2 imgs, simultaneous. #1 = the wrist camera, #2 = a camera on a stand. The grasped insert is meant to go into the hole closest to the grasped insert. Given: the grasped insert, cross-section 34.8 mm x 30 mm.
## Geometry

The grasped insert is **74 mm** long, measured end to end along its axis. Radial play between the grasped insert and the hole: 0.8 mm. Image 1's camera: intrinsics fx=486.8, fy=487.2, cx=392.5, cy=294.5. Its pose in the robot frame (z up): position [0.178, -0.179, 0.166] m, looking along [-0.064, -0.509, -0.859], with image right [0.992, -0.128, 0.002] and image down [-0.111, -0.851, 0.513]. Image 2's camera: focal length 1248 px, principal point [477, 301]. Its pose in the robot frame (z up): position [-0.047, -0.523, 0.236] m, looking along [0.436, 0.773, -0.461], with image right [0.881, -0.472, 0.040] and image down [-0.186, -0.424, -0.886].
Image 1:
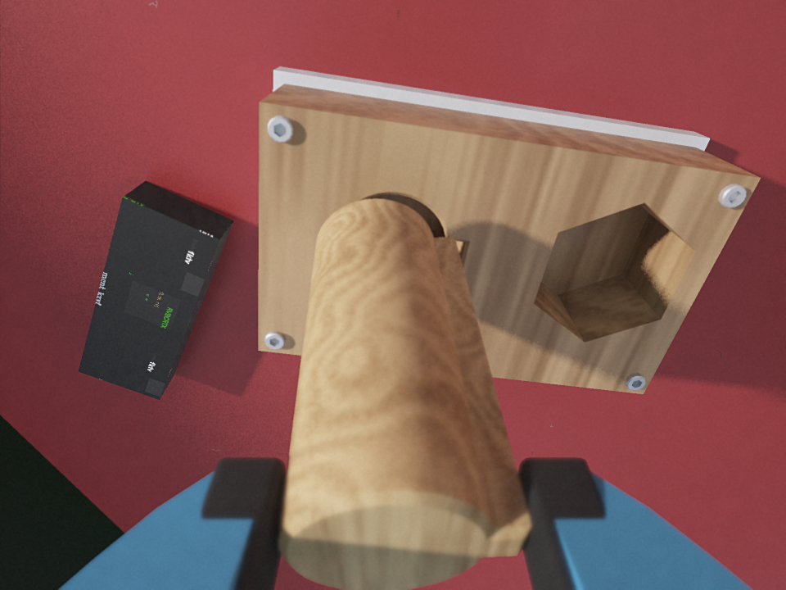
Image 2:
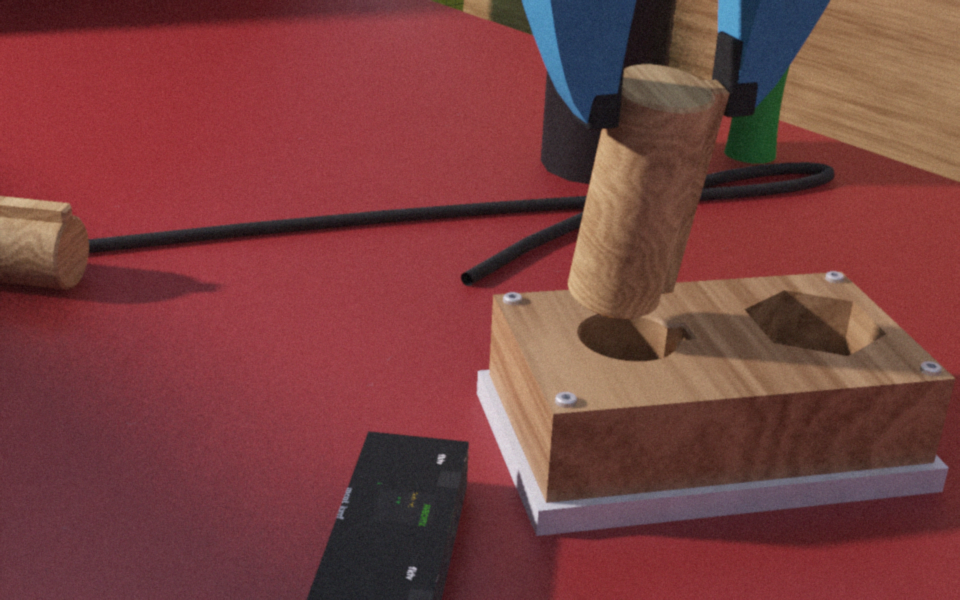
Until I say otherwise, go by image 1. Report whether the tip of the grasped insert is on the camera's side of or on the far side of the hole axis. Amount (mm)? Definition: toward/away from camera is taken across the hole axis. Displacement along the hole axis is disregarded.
6 mm to the camera's side

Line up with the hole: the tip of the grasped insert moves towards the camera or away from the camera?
Away

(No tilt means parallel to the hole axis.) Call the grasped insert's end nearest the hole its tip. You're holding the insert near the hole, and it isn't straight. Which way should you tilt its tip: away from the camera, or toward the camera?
away

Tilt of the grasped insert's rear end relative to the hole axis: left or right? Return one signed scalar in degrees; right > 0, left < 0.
3

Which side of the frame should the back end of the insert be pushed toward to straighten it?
Left

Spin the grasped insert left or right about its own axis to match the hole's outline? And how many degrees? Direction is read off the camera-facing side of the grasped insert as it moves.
8 deg right

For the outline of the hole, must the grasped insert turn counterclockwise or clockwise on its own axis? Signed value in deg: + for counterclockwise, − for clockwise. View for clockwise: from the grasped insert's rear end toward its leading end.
-8
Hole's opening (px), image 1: [391, 249]
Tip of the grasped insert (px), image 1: [375, 249]
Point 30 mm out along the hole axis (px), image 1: [390, 305]
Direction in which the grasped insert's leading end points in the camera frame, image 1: [-0.05, -0.64, 0.77]
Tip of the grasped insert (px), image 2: [613, 293]
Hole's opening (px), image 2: [628, 335]
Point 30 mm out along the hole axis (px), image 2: [638, 251]
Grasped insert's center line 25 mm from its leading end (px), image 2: [629, 228]
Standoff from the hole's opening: 13 mm
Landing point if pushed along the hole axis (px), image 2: [609, 328]
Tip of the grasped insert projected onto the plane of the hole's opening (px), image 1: [376, 229]

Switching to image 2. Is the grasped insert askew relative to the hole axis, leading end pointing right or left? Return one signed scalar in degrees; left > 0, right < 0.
7

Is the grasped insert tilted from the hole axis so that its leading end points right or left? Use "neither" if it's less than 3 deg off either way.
Left
